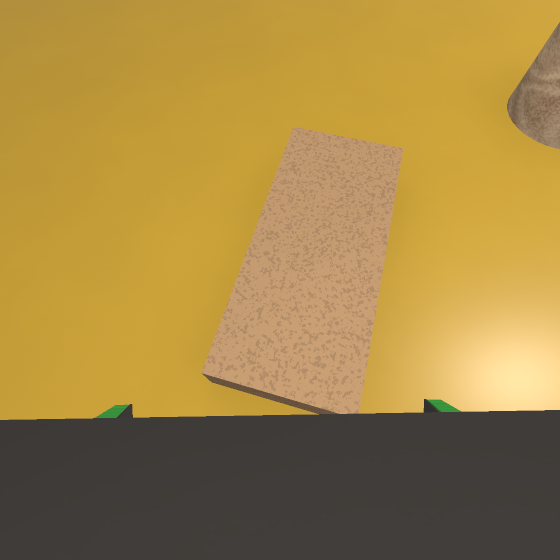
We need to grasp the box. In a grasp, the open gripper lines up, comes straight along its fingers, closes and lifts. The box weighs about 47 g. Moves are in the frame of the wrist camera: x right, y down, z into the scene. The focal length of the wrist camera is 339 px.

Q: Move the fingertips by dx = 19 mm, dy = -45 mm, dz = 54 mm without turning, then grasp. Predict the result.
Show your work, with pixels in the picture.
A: Open fingertips: (220, 276) and (416, 273)
Their height above the table: 7 mm
Way in: clear.
The fingers overlap it by 19 mm from their tips.
Width at the pads: 66 mm
Once gripped, the pads press on it about 15° from head-on.
Weight: about 47 g
Center of mass: (316, 254)
The pads can hold that.
Answer: It's held firmly, and lifts cleanly.
